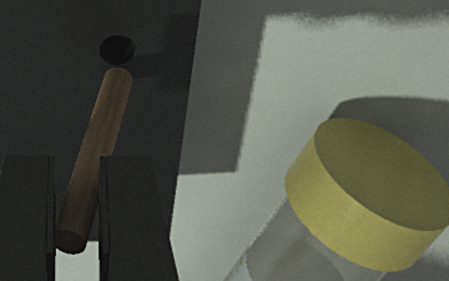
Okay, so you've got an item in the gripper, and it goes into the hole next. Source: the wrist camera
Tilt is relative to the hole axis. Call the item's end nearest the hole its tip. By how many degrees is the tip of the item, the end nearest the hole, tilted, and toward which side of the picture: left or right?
13° to the right

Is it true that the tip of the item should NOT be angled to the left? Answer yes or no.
no

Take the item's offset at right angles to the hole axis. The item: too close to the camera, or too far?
Too far

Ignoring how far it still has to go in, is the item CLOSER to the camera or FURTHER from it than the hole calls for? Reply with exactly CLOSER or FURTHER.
FURTHER
